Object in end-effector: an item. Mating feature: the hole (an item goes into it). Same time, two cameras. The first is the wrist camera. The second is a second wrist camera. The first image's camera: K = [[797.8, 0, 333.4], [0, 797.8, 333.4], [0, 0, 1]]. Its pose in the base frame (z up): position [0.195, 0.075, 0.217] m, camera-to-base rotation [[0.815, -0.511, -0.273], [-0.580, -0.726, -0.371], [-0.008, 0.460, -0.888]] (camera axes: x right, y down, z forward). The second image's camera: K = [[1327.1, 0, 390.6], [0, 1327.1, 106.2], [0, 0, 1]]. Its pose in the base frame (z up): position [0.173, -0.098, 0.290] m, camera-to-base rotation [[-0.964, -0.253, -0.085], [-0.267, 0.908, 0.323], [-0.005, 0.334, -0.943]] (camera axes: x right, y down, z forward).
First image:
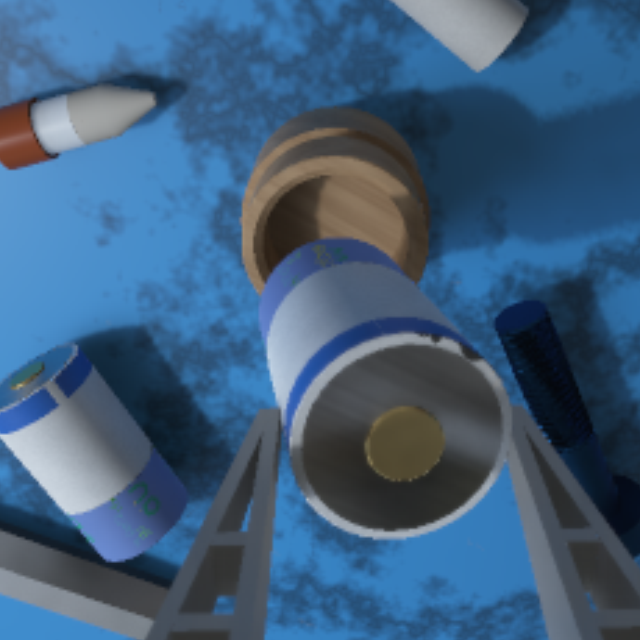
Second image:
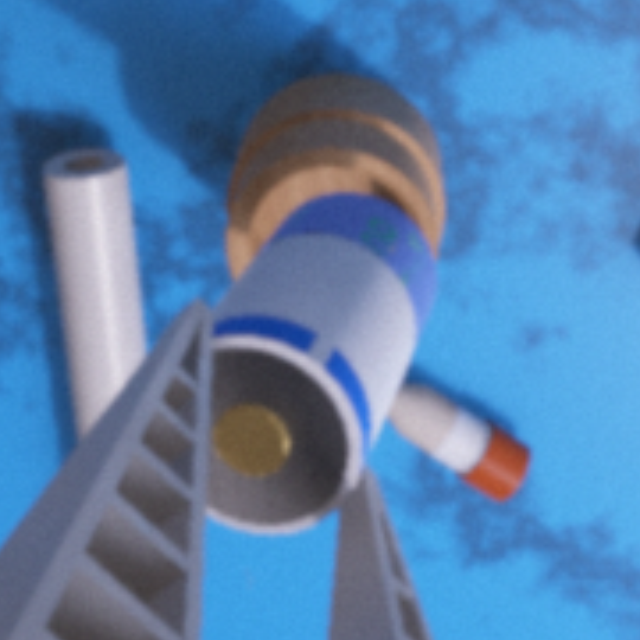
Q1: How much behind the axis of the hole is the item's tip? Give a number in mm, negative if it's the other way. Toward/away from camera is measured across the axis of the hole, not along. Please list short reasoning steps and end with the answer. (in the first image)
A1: The first image: tip at (335, 312), hole at (335, 248)
The second image: tip at (352, 272), hole at (331, 247)
Let g be the gap along the axis, d the offset away from the first image's camera, and s the offset to the right in the first image
s ≈ 0.4 mm
In the first image it looks 13.6 mm out along the axis: 0.36 g + 0.93 d = 13.6
In the second image it looks 4.2 mm out along the axis: 0.43 g - 0.63 d - 0.64 s = 4.2
Solving: g = 20.3 mm, d = 6.8 mm
So: 6.8
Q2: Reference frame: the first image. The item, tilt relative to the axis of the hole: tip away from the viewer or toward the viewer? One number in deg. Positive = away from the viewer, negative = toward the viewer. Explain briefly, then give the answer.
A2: Tip at (335, 312)
50 mm back along its center line: (387, 409)
If it were straight, that would be at (333, 449)
The difference has a component of 36.5 px toward the viewer
At about 5.28 px/mm, that's 36.5 / 5.28 = 6.9 mm
Its tail end leans asin(6.9 / 50) = 8° that way, so its tip points away from the viewer
So: 8
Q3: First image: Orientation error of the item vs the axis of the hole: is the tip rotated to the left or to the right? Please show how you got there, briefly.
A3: Tip at (335, 312)
50 mm back along its center line: (387, 409)
If it were straight, that would be at (333, 449)
The difference has a component of 52.2 px to the right
At about 6.34 px/mm, that's 52.2 / 6.34 = 8.2 mm
Its tail end leans asin(8.2 / 50) = 9° that way, so its tip points to the left
So: Left
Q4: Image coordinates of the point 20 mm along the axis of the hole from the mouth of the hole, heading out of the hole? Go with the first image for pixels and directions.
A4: (334, 283)
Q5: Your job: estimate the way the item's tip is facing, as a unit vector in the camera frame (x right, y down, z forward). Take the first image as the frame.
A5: [-0.16, -0.33, 0.93]
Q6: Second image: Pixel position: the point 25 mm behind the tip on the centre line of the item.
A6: (317, 330)
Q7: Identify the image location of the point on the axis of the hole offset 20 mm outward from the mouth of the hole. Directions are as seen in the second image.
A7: (326, 293)
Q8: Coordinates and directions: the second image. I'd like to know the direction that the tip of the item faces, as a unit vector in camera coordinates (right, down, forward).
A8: [0.22, -0.28, 0.93]
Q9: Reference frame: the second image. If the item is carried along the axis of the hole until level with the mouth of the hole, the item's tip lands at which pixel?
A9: (355, 228)
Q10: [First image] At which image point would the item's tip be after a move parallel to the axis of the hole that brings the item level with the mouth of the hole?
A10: (336, 275)
